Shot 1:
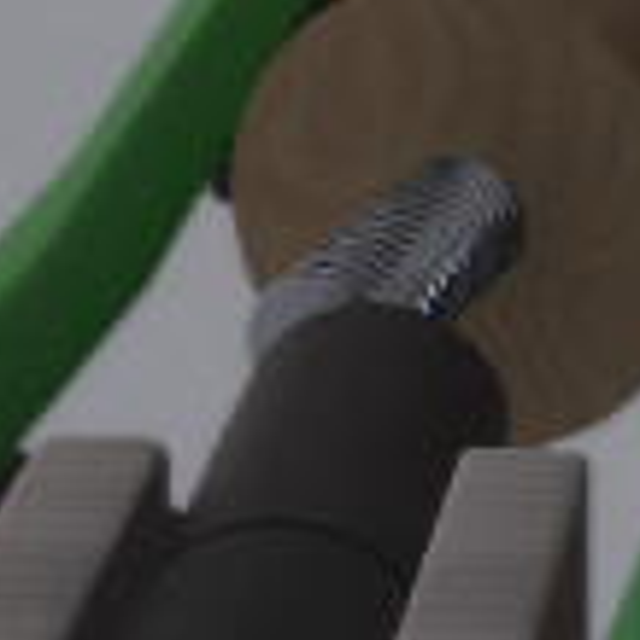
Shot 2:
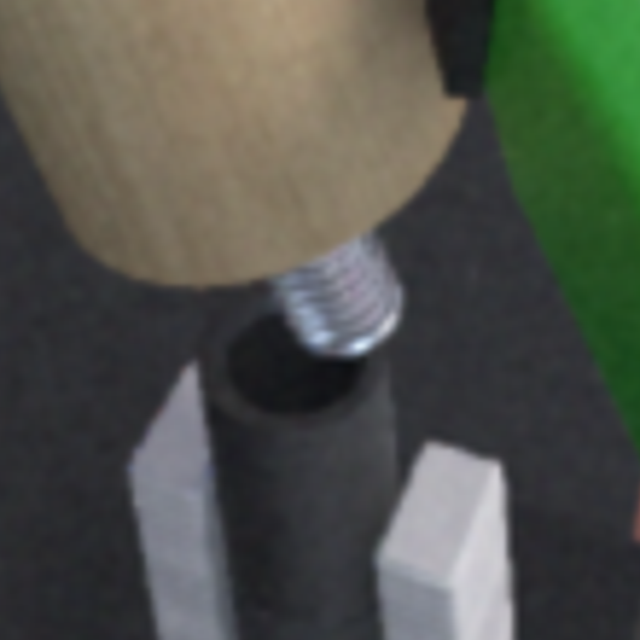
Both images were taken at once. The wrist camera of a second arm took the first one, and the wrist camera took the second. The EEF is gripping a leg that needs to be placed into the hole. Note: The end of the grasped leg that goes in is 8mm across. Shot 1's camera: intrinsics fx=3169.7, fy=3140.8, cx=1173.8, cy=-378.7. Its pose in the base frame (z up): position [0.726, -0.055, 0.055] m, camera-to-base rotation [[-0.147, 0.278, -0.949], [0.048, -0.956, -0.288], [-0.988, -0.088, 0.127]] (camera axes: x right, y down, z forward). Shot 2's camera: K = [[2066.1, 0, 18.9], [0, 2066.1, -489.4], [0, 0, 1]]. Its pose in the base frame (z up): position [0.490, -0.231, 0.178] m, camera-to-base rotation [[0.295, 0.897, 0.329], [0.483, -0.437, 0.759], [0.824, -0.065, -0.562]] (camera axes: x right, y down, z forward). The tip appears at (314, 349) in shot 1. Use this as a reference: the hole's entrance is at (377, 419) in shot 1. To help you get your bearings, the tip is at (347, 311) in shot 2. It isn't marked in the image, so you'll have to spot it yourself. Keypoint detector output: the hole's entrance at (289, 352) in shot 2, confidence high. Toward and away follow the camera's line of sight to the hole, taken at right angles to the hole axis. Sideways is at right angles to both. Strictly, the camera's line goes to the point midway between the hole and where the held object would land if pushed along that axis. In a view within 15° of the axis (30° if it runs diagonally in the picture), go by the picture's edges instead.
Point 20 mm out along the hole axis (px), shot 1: (454, 229)
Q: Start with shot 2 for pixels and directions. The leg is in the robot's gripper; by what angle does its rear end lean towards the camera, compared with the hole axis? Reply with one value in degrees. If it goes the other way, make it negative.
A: -1
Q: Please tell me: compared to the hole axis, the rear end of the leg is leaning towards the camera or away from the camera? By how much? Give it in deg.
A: 1° away
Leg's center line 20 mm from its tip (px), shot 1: (477, 205)
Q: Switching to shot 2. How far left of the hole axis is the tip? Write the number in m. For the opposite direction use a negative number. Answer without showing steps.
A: -0.0042
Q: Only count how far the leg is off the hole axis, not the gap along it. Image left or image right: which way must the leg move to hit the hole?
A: Image left
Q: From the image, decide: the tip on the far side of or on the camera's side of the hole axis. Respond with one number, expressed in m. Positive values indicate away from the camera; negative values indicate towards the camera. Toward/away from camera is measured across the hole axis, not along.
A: -0.0002
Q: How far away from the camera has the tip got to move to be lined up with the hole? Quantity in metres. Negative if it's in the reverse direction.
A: 0.0002
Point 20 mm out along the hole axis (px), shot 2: (260, 128)
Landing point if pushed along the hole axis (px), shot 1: (298, 386)
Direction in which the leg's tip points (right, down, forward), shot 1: [-0.20, 0.19, -0.96]
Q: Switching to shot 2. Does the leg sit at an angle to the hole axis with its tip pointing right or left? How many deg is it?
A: 14° right
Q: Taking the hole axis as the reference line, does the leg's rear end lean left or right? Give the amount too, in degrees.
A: 14° left
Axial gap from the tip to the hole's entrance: 0.0036 m
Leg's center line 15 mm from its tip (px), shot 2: (271, 148)
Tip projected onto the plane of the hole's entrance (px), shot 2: (351, 349)
